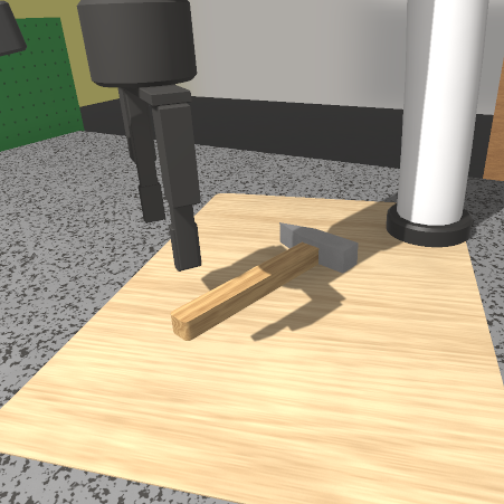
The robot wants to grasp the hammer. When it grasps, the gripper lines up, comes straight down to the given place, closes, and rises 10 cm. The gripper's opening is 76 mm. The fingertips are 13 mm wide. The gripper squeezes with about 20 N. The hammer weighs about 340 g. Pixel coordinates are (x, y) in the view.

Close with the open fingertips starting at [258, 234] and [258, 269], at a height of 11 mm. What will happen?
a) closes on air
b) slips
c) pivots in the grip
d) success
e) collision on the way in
e
